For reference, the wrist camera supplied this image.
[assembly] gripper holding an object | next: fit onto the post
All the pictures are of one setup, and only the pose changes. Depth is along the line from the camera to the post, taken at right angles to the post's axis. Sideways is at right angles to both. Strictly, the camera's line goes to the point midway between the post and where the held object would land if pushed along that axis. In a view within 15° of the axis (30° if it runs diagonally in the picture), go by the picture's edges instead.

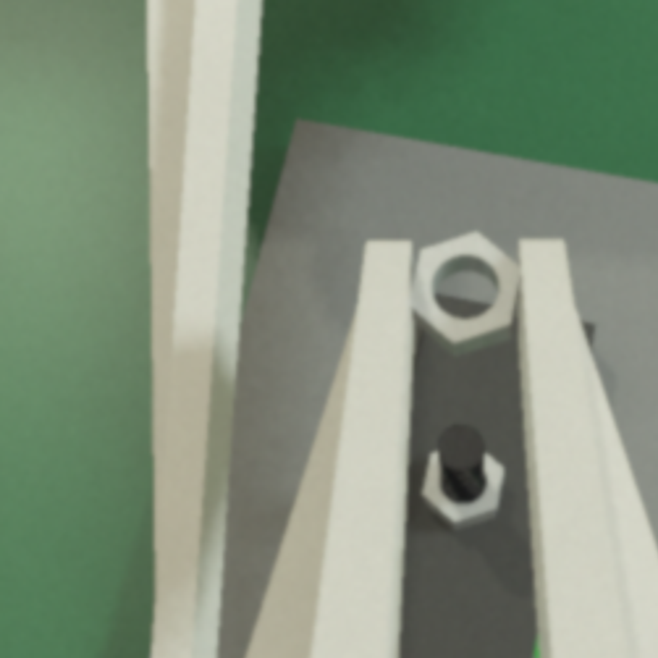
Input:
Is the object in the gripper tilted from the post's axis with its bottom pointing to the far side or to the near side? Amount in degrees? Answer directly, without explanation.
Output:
3° to the far side
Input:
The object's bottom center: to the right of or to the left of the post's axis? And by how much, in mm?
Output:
1.4 mm right

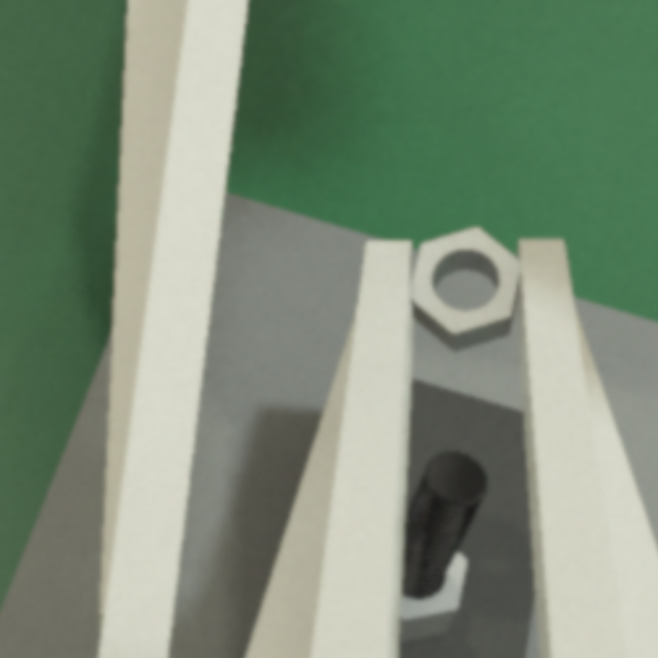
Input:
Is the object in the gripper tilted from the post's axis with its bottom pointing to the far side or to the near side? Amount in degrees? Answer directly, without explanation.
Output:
21° to the far side

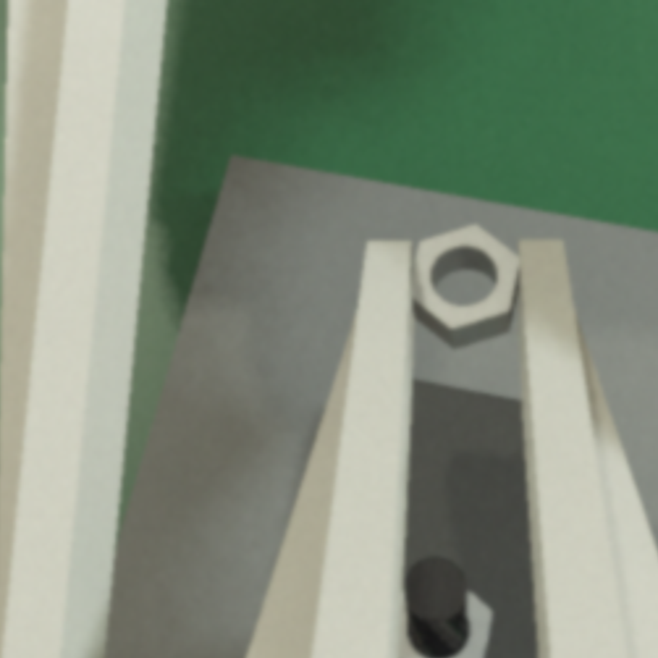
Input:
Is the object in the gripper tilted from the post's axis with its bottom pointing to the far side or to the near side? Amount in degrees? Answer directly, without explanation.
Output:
3° to the near side
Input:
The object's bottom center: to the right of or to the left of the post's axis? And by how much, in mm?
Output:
3.8 mm right

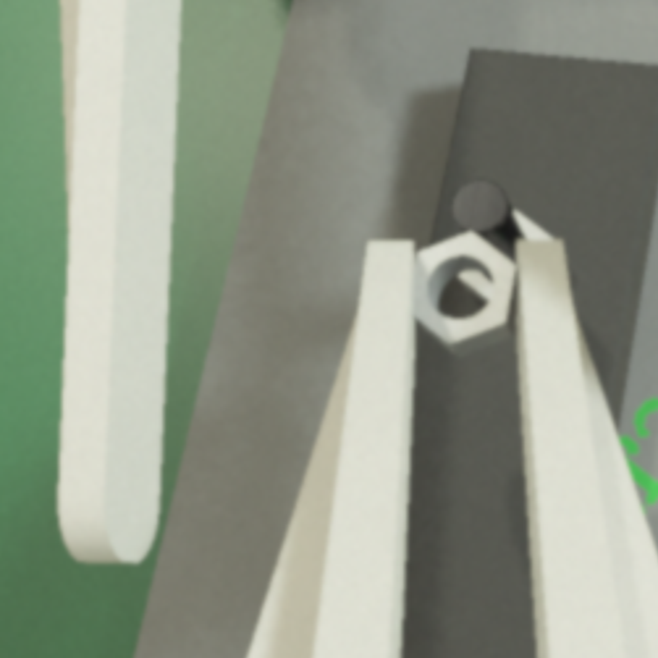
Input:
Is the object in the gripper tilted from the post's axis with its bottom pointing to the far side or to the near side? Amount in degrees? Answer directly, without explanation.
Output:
0°
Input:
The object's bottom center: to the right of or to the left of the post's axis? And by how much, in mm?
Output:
5.5 mm left

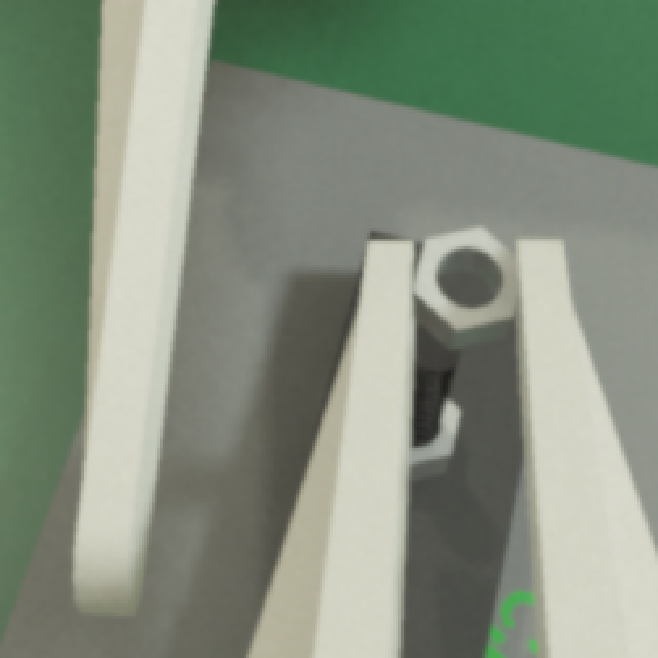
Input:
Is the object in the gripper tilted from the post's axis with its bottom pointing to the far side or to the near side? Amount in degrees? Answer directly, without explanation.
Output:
6° to the far side
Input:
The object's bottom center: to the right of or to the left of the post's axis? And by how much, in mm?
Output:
1.6 mm right

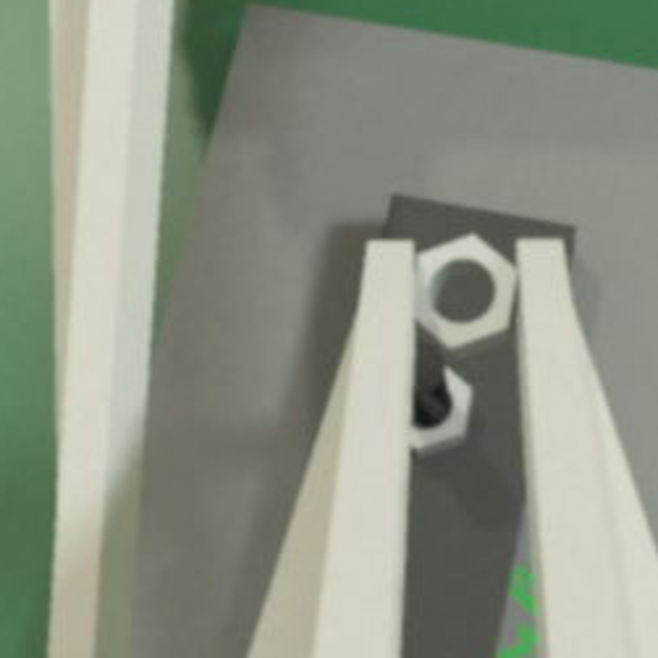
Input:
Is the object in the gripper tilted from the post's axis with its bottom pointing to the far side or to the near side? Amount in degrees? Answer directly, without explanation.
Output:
2° to the far side
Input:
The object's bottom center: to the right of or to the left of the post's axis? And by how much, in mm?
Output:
6.3 mm right
